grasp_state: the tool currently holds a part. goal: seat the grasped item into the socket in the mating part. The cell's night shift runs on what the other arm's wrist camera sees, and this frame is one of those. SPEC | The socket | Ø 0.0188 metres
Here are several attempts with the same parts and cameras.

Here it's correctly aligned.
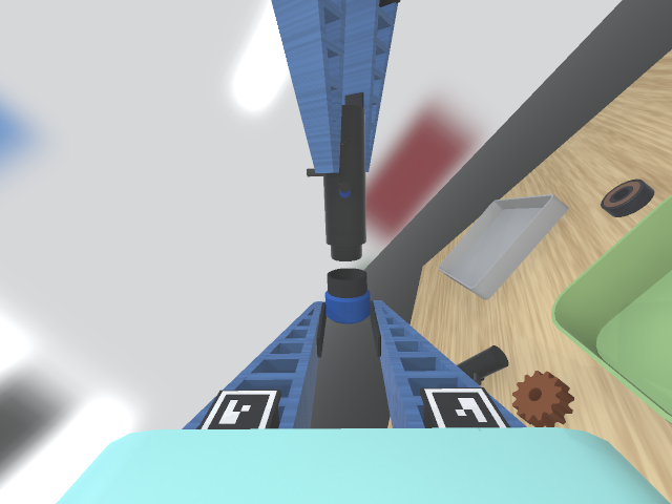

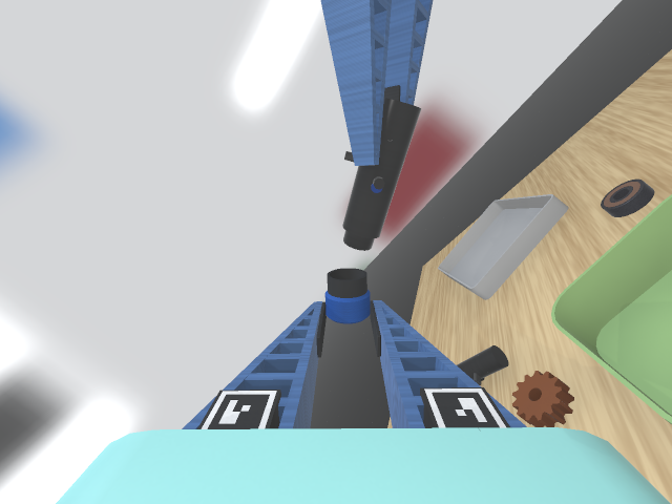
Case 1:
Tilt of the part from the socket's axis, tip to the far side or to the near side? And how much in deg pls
9° to the far side

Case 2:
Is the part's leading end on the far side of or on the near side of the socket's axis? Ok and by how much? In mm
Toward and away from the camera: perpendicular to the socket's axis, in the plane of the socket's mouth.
9.0 mm to the far side
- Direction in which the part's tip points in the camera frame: [-0.24, 0.88, 0.40]

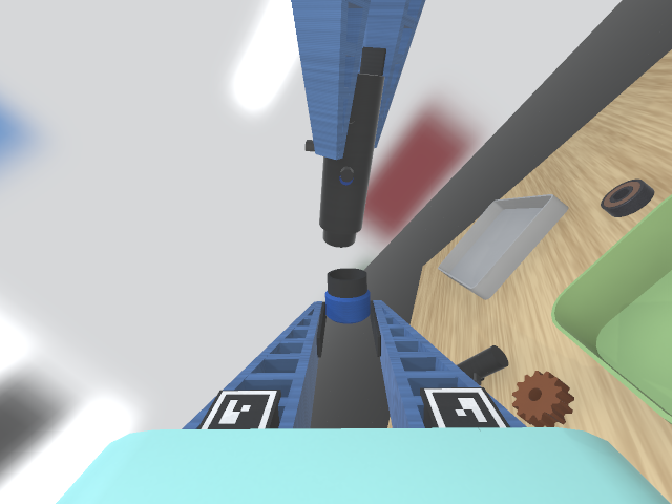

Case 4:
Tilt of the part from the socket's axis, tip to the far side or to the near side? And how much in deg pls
17° to the far side

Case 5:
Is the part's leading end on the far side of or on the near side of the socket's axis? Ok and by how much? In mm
6.0 mm to the near side
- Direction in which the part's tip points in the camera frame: [-0.09, 0.85, 0.52]

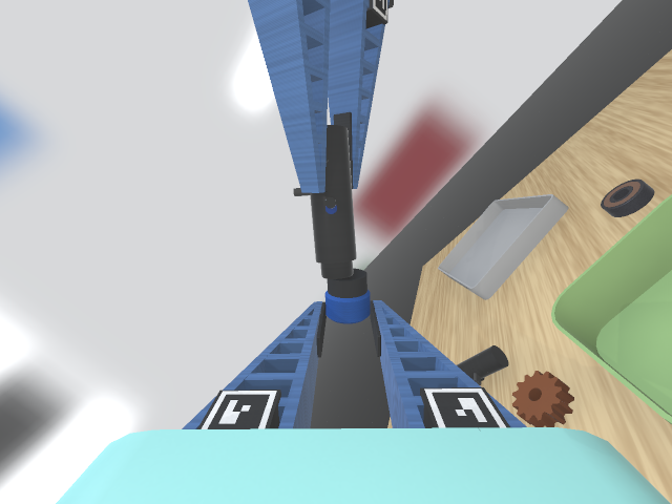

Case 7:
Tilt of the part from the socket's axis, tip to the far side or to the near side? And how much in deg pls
7° to the near side

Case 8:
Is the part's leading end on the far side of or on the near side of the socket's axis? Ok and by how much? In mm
5.6 mm to the near side
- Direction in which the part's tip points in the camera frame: [0.08, 0.99, 0.13]

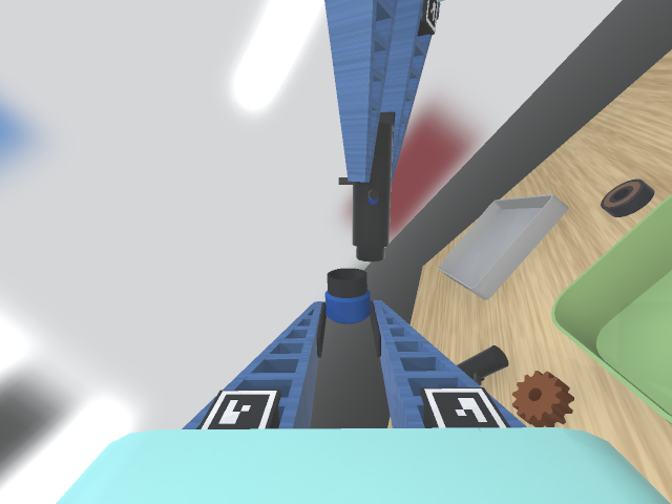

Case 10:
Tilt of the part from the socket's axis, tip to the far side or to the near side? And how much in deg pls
1° to the near side

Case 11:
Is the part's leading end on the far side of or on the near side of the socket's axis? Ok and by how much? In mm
16.6 mm to the far side
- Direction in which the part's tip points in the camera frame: [0.01, 0.97, 0.23]

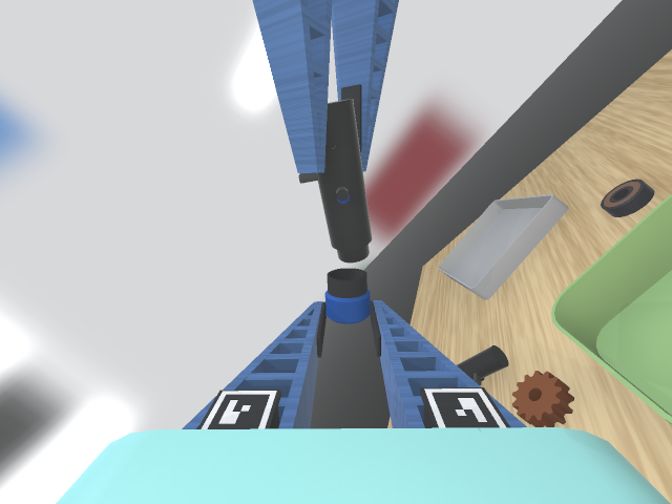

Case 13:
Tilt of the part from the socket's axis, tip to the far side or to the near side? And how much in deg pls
14° to the far side

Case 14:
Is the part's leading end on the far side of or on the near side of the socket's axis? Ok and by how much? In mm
2.1 mm to the near side
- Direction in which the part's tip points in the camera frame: [0.18, 0.87, 0.46]

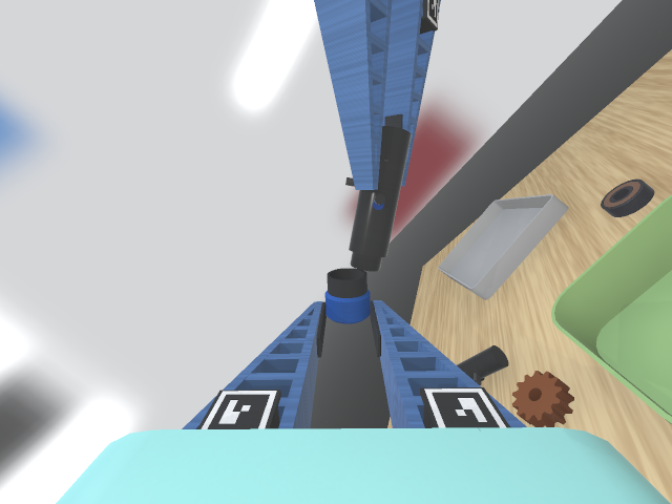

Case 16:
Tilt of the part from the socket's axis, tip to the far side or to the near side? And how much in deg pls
7° to the near side

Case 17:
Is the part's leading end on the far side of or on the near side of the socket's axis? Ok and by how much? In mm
4.6 mm to the far side
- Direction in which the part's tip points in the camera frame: [-0.17, 0.97, 0.15]

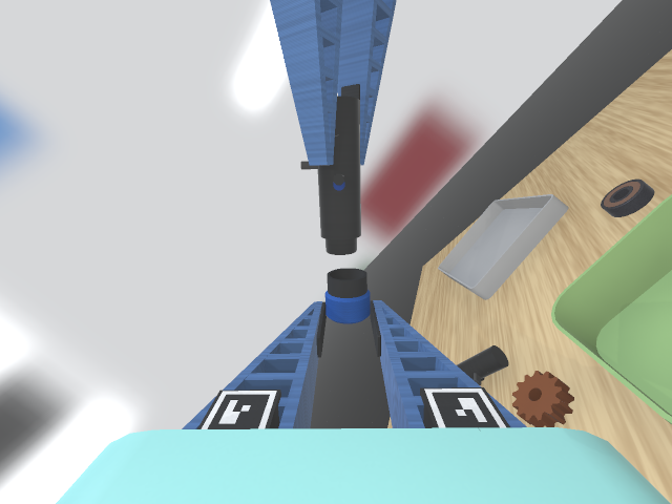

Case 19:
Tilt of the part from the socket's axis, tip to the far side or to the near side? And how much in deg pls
1° to the far side

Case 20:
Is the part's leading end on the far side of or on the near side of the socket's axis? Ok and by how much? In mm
0.1 mm to the near side
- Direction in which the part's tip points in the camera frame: [0.03, 0.97, 0.26]
